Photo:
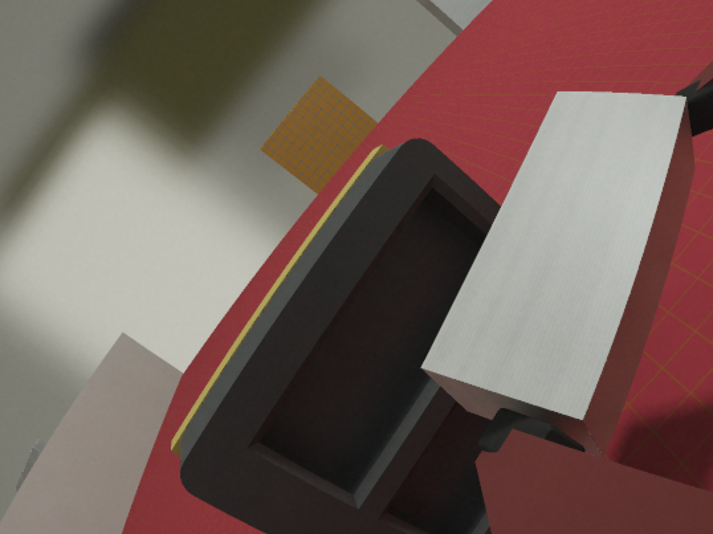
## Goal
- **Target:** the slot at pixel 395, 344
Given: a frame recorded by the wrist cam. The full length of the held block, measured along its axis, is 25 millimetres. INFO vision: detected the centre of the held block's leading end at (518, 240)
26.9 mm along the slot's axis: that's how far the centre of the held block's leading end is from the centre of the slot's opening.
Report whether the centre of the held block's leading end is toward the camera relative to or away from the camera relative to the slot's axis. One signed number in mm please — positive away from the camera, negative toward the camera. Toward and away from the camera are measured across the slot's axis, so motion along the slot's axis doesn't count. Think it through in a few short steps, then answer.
Leading end at (518, 240), slot at (395, 344)
Gap along the axis ≈ 26.9 mm
Pushed straight in, it lands at (448, 243)
Its miss has a component of 39.5 px away from the camera
Scale that way ≈ 4.24 px/mm
Offset = 39.5 / 4.24 = 9.3 mm
Final answer: 9.3

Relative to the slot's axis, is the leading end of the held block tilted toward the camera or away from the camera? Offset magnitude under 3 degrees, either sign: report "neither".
Toward

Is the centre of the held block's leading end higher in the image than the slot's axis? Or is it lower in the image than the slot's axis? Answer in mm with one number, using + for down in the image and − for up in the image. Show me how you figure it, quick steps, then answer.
Leading end at (518, 240), slot at (395, 344)
Gap along the axis ≈ 26.9 mm
Pushed straight in, it lands at (448, 243)
Its miss has a component of 107.7 px up in the image
Scale that way ≈ 4.65 px/mm
Offset = 107.7 / 4.65 = 23.2 mm
Final answer: -23.2

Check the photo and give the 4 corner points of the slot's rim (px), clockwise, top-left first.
(436, 186), (514, 255), (356, 498), (259, 445)

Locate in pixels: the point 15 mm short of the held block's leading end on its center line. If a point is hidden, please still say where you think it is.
(598, 253)

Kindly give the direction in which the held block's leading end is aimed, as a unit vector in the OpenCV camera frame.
[-0.78, -0.21, 0.59]
